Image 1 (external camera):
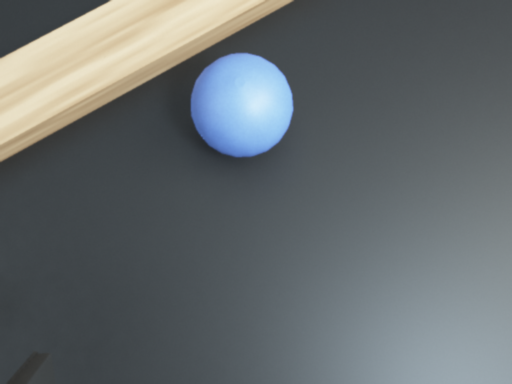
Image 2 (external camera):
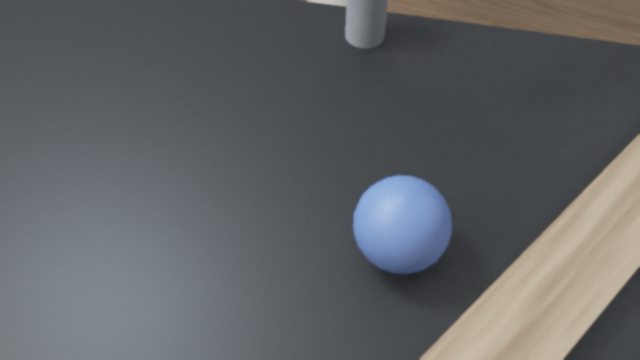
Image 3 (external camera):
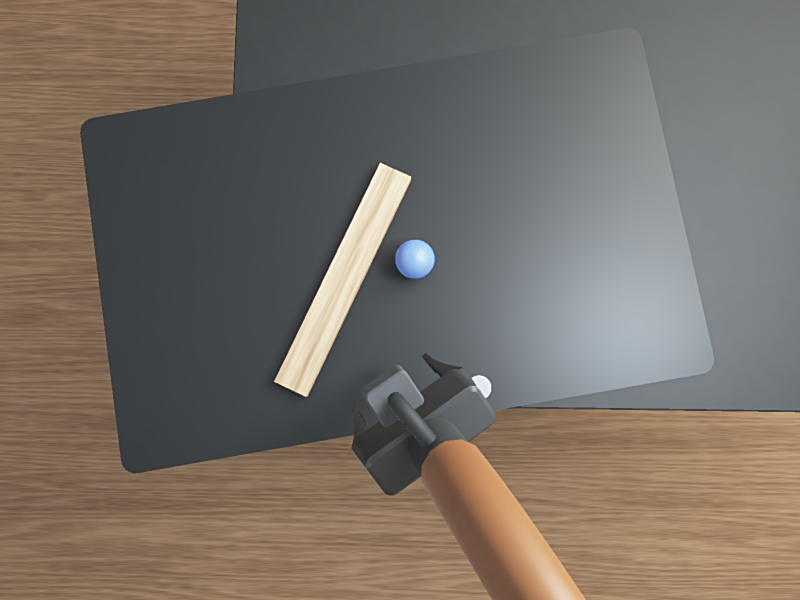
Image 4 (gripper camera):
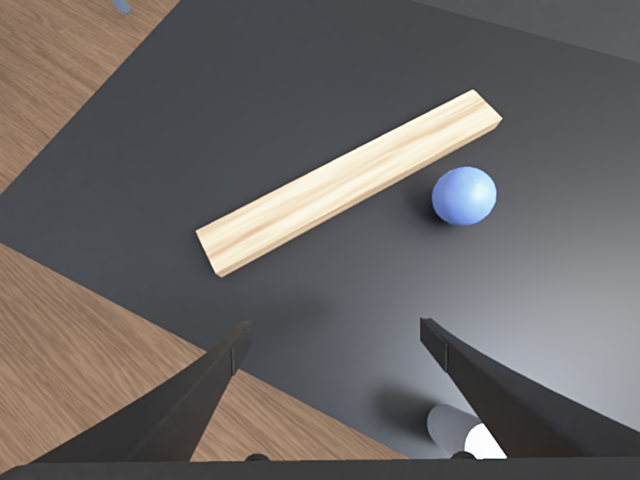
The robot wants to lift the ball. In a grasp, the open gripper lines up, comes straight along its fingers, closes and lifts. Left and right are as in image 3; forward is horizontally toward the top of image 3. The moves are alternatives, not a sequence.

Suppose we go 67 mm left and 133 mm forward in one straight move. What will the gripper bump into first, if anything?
Nothing

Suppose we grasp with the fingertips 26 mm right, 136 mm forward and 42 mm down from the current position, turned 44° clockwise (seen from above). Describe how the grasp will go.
It's held firmly, and lifts cleanly.

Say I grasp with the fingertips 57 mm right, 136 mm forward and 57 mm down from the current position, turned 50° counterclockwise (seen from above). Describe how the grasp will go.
The fingers miss it, and close on air.

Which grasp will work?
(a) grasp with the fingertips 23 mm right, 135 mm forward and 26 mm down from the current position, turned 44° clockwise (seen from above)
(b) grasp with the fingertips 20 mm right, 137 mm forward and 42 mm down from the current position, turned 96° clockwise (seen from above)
(b)

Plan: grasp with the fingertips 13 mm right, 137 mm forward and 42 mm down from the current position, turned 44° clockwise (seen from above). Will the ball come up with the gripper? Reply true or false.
true
